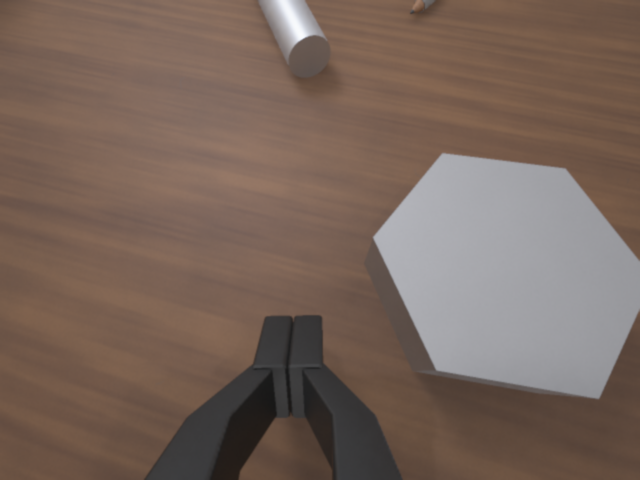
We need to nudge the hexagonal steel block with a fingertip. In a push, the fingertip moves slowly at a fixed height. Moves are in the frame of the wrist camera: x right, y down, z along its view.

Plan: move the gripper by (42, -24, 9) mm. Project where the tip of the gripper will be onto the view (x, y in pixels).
(409, 264)

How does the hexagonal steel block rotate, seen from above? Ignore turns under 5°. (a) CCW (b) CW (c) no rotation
b

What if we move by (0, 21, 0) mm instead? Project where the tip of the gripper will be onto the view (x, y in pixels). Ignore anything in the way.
(294, 401)
